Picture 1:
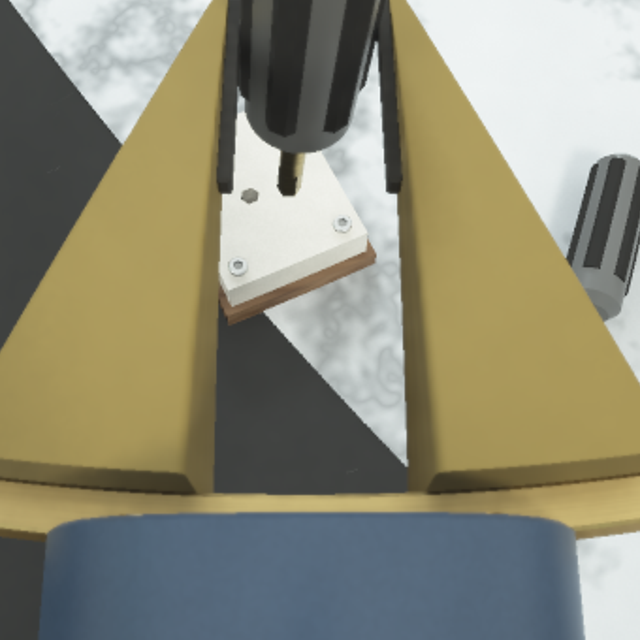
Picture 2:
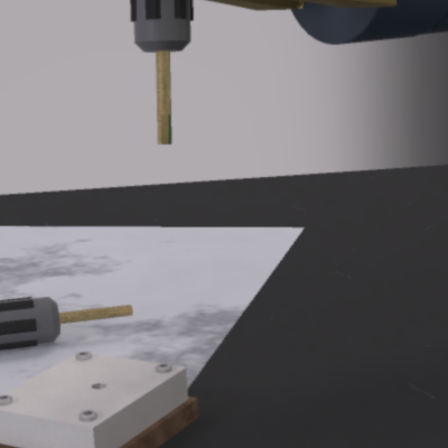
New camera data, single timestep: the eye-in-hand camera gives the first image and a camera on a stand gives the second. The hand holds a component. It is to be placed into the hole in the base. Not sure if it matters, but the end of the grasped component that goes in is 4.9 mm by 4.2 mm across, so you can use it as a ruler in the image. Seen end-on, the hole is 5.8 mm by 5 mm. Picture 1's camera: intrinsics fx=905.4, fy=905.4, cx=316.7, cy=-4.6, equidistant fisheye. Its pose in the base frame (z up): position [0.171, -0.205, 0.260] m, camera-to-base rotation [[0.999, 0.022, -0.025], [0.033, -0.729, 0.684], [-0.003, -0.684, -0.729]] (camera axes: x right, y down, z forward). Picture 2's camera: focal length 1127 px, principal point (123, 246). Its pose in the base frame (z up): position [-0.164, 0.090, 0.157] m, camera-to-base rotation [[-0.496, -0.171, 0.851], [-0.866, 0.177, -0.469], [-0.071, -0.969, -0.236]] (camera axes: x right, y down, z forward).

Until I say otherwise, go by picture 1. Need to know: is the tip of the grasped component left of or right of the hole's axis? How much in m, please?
Right, 0.0096 m

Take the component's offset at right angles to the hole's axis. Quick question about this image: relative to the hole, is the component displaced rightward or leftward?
It's displaced rightward.

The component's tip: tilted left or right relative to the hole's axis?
Left

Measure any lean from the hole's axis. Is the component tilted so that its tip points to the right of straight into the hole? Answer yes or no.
no

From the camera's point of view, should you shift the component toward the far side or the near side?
The far side

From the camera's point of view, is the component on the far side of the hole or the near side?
The near side

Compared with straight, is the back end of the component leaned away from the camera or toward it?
Toward the camera

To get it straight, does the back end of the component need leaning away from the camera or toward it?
Away from the camera
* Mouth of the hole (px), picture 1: (249, 195)
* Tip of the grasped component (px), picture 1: (288, 188)
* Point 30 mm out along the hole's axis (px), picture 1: (243, 139)
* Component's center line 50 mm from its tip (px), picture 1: (305, 54)
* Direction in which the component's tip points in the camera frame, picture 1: [-0.08, 0.60, 0.79]
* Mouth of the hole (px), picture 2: (98, 386)
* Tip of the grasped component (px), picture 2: (164, 144)
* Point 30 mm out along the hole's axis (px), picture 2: (91, 298)
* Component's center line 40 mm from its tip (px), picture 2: (162, 24)
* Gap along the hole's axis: 0.0727 m
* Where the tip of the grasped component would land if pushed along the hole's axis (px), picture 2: (177, 347)
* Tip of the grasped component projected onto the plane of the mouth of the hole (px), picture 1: (296, 322)
